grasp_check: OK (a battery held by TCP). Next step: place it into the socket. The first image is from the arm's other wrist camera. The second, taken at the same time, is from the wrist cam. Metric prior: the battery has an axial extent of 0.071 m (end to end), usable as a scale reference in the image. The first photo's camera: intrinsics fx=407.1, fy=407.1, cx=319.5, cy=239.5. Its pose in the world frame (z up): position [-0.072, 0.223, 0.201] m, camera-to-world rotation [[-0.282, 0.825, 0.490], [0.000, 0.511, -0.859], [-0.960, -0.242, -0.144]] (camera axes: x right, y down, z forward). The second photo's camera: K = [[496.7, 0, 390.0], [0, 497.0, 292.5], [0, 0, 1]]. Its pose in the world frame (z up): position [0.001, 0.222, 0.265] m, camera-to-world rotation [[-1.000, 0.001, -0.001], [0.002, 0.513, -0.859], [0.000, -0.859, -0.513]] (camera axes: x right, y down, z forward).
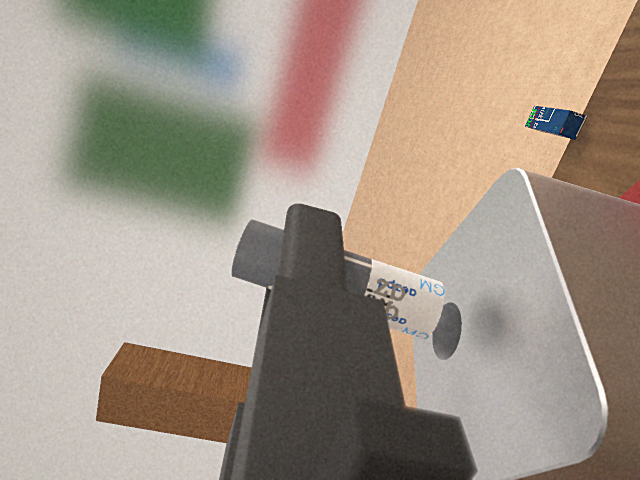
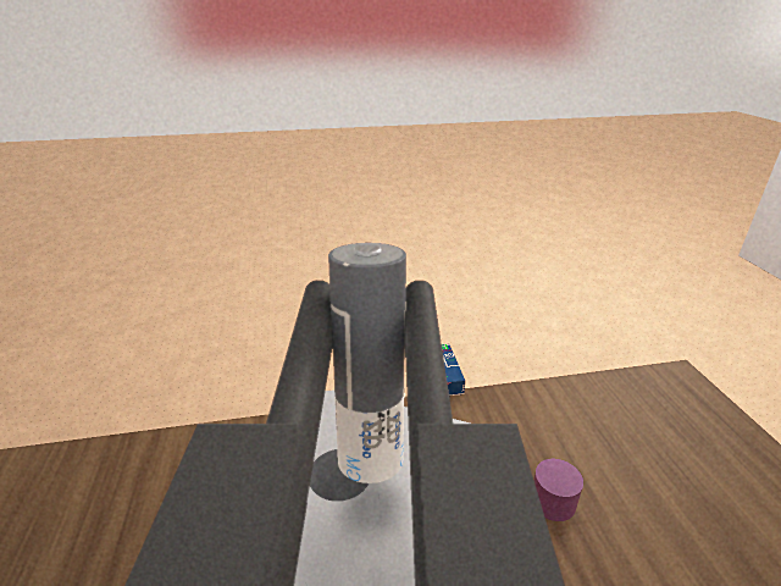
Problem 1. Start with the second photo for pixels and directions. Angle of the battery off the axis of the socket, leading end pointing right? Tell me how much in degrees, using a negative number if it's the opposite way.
-1
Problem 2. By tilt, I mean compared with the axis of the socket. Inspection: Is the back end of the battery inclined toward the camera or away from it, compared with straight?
The back end is inclined 8° away from the camera.
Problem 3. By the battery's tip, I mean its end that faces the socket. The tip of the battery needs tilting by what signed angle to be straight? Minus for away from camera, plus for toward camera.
-8°
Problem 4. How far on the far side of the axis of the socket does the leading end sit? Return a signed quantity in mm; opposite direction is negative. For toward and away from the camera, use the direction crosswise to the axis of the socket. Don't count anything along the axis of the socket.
-5.6
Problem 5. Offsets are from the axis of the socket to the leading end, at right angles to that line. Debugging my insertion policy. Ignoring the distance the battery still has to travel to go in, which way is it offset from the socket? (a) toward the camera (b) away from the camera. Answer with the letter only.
a
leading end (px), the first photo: [431, 310]
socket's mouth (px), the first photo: [446, 330]
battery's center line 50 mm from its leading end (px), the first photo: [296, 265]
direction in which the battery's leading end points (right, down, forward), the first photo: [0.95, 0.32, 0.02]
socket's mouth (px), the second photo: [340, 473]
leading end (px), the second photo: [370, 460]
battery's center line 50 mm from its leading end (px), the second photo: [368, 320]
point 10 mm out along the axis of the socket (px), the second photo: [338, 453]
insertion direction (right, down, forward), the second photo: [0.00, 0.86, 0.51]
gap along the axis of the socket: 11.9 mm
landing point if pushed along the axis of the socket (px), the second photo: [371, 484]
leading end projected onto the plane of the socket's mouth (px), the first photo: [462, 317]
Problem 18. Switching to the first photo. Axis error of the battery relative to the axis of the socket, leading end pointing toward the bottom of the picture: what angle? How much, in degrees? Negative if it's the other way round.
+5
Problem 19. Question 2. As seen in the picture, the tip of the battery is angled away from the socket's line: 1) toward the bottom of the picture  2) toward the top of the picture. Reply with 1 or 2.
1
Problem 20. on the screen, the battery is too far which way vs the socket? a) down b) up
b
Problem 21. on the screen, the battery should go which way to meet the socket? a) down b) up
a
